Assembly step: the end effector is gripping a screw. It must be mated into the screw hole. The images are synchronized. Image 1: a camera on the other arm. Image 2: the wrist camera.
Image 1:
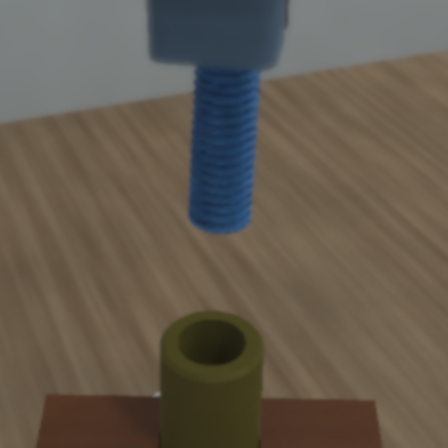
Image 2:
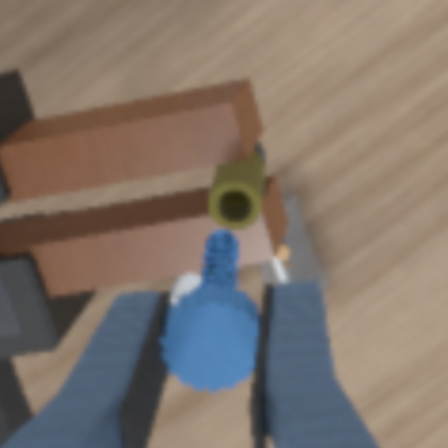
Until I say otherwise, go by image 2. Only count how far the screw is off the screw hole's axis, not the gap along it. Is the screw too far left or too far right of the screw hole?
left
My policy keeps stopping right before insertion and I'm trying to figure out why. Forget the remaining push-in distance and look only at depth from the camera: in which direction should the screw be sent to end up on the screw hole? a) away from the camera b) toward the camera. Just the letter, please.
b
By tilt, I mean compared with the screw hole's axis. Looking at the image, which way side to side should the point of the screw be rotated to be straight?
Right
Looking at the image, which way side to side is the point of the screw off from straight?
Left
